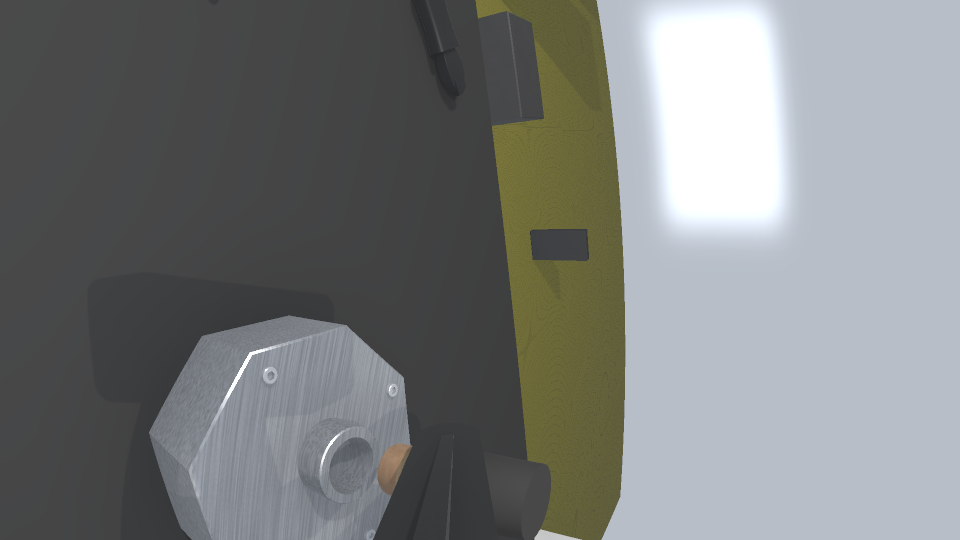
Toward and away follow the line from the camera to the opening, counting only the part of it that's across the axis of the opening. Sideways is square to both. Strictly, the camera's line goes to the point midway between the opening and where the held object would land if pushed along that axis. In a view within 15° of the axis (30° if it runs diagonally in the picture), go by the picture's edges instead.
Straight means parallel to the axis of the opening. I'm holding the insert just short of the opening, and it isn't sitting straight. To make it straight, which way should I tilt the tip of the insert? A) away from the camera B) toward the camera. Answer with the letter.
A
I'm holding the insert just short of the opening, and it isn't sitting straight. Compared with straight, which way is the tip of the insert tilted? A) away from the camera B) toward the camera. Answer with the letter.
B
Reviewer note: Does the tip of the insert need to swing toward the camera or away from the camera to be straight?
The tip needs to swing 2° away from the camera.
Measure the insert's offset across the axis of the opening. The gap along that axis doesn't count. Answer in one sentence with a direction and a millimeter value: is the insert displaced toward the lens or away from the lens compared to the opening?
It is displaced 8 mm away from the lens.
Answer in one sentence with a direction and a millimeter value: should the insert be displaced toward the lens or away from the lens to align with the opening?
It should be displaced 8 mm toward the lens.
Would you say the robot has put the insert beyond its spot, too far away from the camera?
Yes
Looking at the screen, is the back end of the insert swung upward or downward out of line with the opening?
upward
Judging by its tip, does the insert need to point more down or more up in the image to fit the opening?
up
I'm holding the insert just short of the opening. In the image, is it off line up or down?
up
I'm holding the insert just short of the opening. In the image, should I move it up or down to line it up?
down
